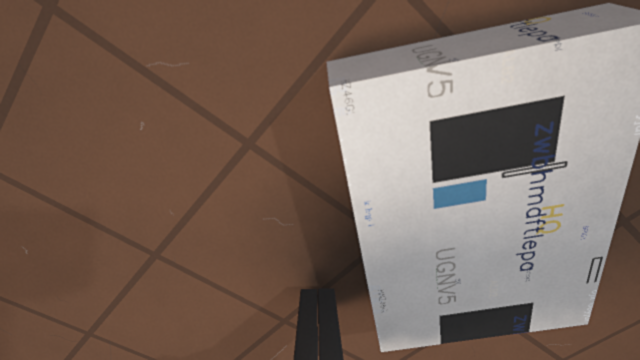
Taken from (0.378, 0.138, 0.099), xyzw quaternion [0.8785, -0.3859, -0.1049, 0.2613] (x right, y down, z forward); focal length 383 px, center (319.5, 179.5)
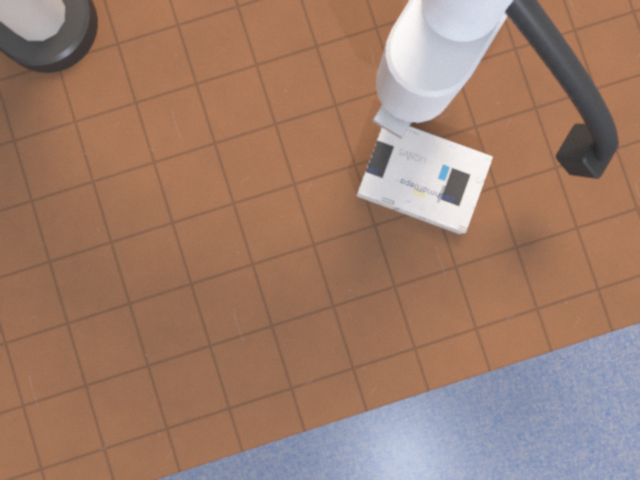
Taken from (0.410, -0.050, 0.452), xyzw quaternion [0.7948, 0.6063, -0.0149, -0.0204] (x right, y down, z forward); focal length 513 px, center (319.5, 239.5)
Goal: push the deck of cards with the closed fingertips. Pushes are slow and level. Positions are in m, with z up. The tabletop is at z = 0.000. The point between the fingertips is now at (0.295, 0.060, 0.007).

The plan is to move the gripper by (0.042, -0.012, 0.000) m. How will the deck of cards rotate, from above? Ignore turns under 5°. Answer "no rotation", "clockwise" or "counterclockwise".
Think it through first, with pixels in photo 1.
The push goes from (317, 306) to (430, 260).
In photo 1, it goes mostly right.
The center of mass is at (473, 209). Projected to the push's height, it's at (470, 204).
The push's line passes below the center of mass.
Pushing right, below the center of mass, turns it counterclockwise.
Answer: counterclockwise
